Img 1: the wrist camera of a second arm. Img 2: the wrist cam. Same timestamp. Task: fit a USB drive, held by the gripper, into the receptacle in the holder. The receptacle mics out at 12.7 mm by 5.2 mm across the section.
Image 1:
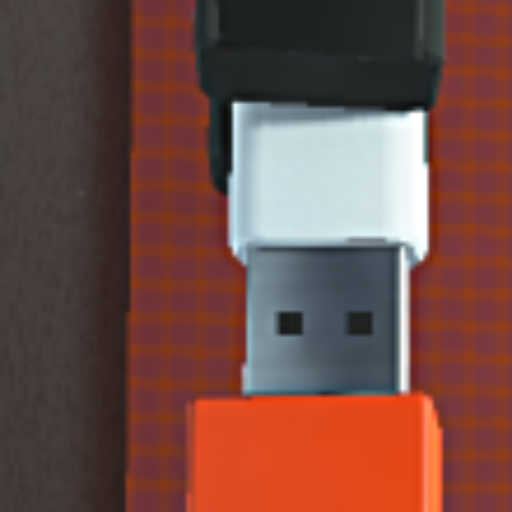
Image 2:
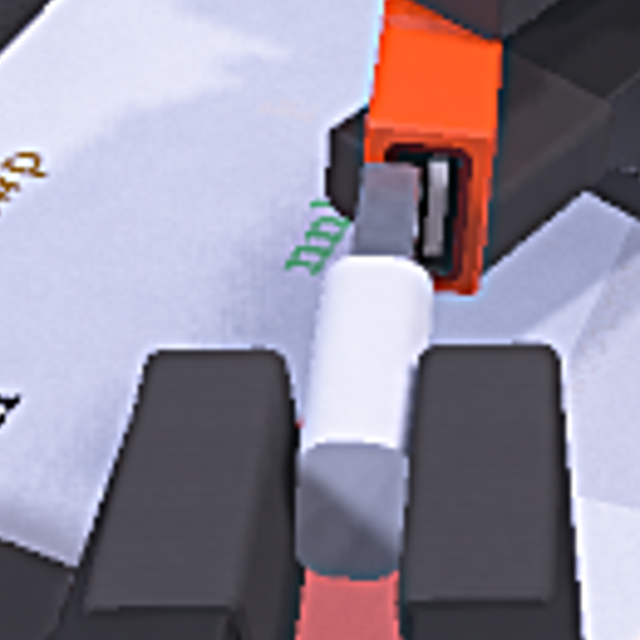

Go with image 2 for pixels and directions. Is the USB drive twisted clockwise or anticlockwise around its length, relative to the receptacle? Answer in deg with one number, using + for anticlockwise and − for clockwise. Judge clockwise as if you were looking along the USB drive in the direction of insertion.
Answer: 0

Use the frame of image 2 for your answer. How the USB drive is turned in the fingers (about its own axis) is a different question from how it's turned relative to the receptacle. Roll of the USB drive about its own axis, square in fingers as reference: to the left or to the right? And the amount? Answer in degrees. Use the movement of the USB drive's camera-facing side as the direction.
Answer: right, 8°

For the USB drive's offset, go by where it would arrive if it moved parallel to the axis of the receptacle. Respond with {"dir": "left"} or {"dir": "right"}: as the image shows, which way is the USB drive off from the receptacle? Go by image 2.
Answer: {"dir": "left"}

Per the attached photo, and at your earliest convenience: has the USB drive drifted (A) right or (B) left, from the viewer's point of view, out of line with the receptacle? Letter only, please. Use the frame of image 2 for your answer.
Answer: B
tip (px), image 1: (328, 403)
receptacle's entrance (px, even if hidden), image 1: (318, 413)
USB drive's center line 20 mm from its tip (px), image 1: (329, 160)
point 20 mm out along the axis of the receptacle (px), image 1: (321, 165)
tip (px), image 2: (389, 220)
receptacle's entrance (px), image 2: (424, 214)
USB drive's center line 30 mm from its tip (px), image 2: (354, 508)
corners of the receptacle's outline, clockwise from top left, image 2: (395, 149), (462, 156), (451, 275), (388, 269)
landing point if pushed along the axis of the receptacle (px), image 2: (390, 208)
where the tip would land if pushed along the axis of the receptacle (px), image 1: (327, 422)

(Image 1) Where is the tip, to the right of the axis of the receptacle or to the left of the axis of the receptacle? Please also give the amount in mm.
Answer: right, 0.7 mm

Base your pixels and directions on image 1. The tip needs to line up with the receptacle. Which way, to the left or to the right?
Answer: left
